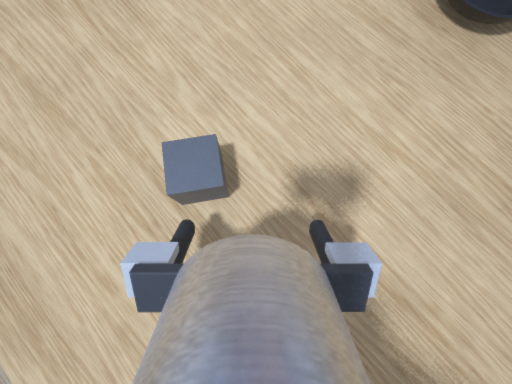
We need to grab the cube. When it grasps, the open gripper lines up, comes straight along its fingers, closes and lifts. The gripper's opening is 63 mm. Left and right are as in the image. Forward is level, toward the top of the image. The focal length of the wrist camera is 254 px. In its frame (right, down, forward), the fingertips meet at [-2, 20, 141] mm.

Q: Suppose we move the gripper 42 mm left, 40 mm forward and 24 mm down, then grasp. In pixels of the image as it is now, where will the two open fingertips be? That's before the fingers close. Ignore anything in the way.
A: [143, 171] and [236, 172]

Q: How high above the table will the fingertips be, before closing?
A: 12 mm

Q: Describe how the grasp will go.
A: It's held firmly, and lifts cleanly.
